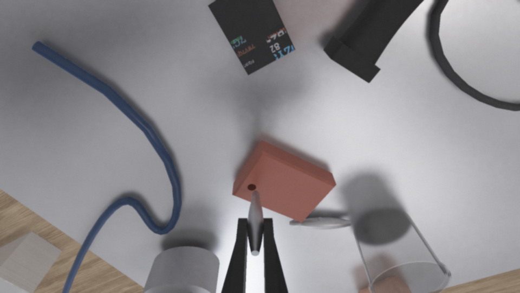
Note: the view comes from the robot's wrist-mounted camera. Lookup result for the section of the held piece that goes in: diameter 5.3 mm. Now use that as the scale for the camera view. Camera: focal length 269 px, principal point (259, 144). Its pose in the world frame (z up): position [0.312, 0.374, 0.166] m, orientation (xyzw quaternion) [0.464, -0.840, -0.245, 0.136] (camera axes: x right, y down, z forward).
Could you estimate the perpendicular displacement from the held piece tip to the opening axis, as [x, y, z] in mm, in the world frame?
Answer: [2.6, 1.6, 0.0]

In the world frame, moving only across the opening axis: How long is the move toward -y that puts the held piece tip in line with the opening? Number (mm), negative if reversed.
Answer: -1.6

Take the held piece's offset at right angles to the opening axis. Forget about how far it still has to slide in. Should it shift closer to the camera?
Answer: Yes

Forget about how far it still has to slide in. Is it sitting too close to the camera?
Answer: No

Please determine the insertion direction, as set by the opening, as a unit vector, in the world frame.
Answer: [0.00, 0.00, -1.00]

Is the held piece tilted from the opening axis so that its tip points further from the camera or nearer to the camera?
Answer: further

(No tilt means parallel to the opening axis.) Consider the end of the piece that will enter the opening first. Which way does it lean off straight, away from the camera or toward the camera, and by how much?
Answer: Away from the camera, 3°
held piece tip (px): (255, 191)
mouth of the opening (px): (251, 187)
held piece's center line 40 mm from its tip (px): (255, 242)
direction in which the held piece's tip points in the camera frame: [0.00, -0.50, 0.87]
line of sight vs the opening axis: 42 deg
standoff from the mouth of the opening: 2.8 mm
